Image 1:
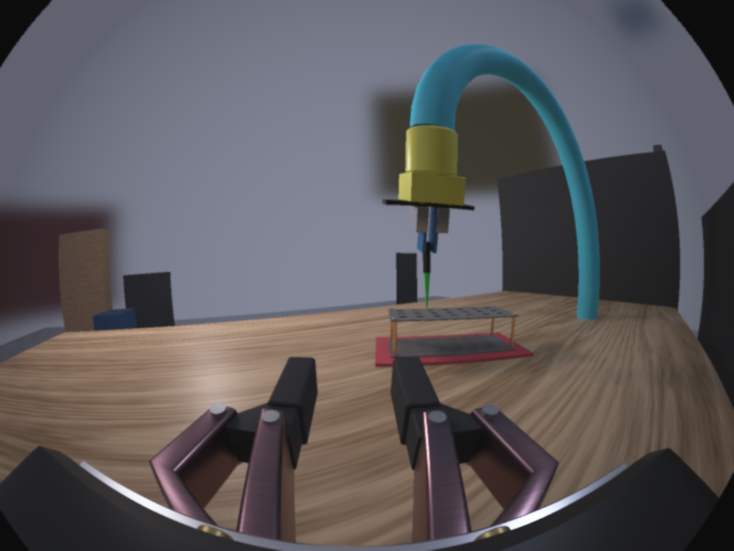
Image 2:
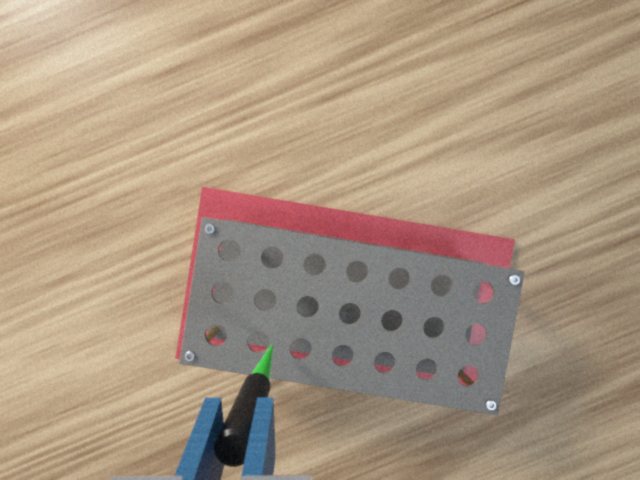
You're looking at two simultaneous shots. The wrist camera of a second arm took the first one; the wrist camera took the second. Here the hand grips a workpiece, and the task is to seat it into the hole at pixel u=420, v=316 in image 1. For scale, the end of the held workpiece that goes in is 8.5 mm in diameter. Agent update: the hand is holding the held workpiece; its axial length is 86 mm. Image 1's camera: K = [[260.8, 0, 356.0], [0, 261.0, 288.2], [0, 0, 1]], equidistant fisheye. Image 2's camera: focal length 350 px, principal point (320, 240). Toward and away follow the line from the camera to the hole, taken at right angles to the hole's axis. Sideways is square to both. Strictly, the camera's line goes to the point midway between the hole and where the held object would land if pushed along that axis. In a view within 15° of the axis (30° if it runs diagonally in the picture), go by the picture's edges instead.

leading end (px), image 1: (426, 309)
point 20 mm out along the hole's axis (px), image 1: (420, 301)
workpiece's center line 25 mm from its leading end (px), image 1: (426, 290)
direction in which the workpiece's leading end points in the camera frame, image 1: [0.02, 1.00, 0.06]
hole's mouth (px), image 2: (258, 342)
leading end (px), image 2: (271, 346)
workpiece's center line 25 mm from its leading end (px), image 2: (265, 364)
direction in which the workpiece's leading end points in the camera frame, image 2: [-0.02, -0.01, 1.00]
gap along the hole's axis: 9 mm
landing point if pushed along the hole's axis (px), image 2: (274, 341)
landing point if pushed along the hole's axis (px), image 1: (426, 316)
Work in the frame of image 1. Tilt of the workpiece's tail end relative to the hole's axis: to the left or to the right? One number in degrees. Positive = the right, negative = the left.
0
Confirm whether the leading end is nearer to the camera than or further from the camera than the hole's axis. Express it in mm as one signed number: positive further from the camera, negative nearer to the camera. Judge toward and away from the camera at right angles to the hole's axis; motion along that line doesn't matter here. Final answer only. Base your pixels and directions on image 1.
3
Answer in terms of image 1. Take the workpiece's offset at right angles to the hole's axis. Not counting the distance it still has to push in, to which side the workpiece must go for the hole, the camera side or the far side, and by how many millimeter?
To the camera side, 3 mm.
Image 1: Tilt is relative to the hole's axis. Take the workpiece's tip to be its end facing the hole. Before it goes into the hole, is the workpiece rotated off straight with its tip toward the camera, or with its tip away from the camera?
It's rotated with its tip toward the camera.
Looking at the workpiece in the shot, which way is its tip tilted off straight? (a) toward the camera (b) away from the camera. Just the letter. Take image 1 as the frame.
a
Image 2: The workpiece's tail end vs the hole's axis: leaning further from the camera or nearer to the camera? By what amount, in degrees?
nearer, 2°
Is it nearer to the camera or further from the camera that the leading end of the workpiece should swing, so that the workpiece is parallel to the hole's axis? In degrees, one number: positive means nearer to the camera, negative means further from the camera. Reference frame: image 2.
2
